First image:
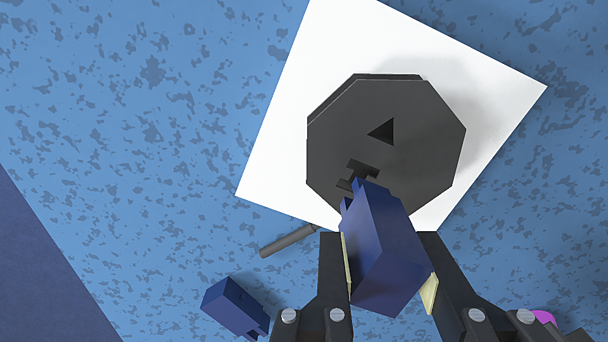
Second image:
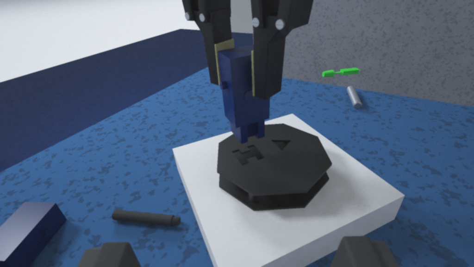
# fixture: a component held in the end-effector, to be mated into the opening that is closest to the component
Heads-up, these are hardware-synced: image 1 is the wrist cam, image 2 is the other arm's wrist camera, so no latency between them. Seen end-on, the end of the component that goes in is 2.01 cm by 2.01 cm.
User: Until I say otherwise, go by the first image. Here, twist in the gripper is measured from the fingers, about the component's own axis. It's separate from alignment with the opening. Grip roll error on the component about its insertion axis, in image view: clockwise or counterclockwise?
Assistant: clockwise
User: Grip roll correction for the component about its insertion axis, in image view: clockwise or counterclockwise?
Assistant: counterclockwise
